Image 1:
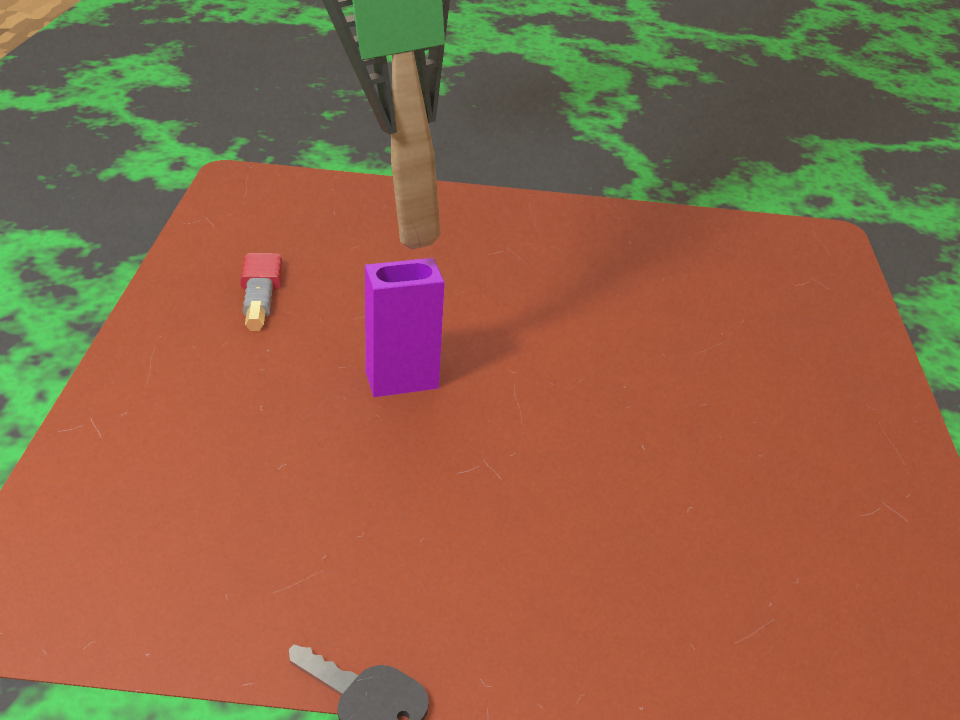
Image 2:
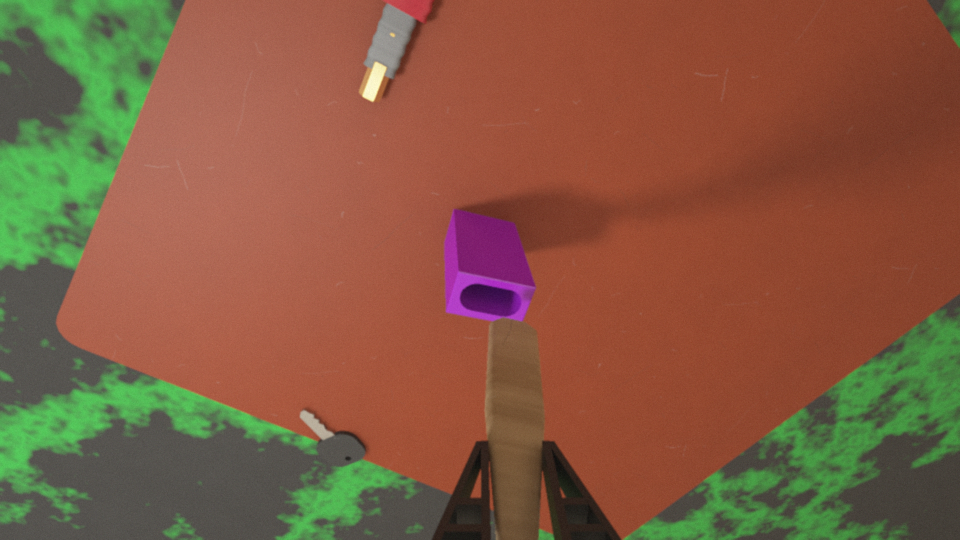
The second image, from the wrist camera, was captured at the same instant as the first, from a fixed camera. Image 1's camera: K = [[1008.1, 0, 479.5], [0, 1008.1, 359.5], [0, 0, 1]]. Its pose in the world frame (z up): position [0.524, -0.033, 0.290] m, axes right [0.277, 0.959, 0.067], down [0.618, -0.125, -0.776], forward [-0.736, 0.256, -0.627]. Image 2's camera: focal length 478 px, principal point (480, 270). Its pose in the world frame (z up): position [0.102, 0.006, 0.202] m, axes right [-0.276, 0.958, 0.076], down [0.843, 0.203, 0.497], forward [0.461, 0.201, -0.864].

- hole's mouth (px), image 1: (404, 272)
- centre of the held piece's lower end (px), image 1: (421, 245)
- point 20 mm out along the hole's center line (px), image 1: (405, 230)
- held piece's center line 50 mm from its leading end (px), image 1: (410, 135)
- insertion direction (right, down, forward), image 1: [-0.07, 0.78, 0.63]
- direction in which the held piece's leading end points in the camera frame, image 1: [0.04, 0.73, 0.68]
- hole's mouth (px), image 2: (490, 300)
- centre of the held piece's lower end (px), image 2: (513, 323)
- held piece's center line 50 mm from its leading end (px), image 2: (515, 440)
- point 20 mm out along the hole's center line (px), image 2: (496, 334)
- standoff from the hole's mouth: 12.3 mm
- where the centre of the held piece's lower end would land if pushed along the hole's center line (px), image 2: (508, 303)
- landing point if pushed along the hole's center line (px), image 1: (420, 270)

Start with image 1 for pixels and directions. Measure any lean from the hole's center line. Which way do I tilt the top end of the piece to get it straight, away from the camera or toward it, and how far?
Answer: Away from the camera, 4 degrees

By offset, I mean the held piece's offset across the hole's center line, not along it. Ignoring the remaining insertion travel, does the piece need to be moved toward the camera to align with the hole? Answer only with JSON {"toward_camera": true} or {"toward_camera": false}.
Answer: {"toward_camera": true}

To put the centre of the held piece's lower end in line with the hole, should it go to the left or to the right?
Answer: left

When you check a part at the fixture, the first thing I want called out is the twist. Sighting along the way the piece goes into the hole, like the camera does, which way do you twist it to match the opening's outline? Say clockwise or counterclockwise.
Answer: clockwise

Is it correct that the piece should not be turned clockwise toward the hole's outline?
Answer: No

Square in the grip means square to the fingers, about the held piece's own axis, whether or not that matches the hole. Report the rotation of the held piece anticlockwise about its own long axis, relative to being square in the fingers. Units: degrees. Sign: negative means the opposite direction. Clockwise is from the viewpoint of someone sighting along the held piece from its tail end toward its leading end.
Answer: -13

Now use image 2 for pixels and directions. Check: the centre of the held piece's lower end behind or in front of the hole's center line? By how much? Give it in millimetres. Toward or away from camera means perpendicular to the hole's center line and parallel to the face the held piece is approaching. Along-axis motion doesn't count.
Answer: behind, 2.7 mm

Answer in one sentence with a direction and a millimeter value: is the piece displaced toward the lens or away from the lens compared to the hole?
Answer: It is displaced 2.7 mm away from the lens.

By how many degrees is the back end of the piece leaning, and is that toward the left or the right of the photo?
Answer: 7°, toward the left.
